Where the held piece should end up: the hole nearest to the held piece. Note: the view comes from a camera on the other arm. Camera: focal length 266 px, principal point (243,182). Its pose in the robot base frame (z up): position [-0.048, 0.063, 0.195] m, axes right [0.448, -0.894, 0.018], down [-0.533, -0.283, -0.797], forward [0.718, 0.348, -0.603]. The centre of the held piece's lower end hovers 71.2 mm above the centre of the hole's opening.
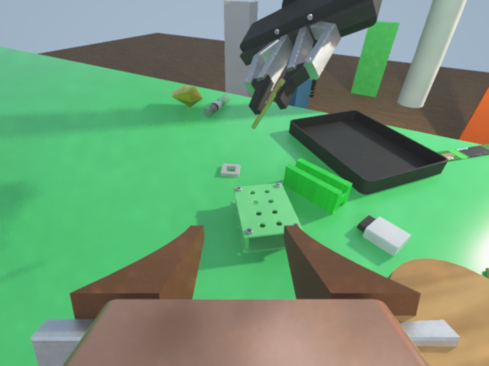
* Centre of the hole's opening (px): (252,192)
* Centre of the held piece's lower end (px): (253,127)
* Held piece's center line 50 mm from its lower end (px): (282,80)
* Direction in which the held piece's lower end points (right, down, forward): [-0.42, 0.56, 0.72]
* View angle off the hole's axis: 51 degrees
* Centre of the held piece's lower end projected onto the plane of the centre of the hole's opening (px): (250,190)
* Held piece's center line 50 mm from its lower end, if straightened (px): (255,67)
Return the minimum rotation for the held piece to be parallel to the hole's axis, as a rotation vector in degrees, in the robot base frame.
[-28, 2, 0]
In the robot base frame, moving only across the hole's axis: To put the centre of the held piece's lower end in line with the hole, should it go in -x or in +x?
-x
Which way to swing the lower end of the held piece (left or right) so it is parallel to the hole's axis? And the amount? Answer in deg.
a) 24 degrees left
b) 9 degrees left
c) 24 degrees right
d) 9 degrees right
c
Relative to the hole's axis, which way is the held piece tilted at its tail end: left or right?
Right
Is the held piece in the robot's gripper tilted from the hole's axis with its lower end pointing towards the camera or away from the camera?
Away
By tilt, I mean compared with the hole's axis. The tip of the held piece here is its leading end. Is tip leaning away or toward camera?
away
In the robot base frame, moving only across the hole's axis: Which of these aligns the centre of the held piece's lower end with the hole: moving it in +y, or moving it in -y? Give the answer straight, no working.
-y
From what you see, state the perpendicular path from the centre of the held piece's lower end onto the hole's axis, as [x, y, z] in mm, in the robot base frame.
[-2.4, -3.2, 0.0]
